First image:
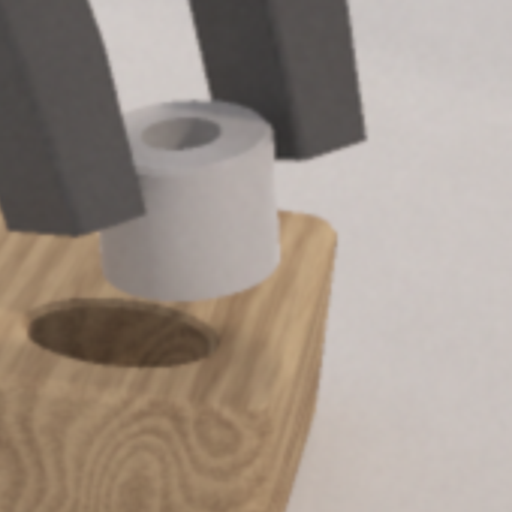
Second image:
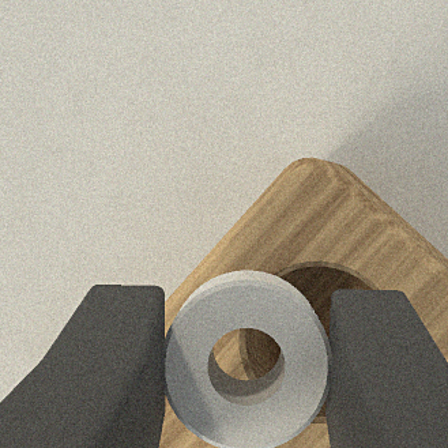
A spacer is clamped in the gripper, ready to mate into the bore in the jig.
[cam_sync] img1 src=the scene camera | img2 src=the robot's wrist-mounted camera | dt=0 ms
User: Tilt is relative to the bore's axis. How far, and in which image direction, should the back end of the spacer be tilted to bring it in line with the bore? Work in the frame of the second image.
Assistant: 12° to the left
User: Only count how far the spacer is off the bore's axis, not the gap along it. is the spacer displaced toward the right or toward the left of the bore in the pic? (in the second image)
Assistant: toward the left
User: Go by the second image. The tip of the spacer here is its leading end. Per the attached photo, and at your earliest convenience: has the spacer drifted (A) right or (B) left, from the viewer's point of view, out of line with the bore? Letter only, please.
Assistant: B
